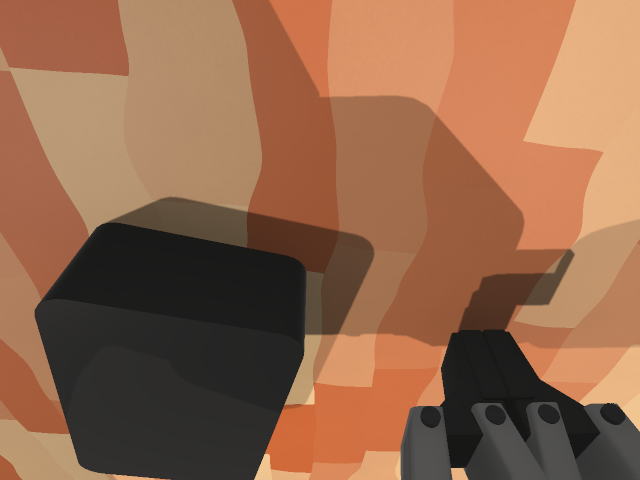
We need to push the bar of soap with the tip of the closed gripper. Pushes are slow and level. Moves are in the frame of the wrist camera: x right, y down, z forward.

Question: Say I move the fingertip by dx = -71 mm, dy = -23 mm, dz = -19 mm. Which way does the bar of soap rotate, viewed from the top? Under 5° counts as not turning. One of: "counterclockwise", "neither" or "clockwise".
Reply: counterclockwise
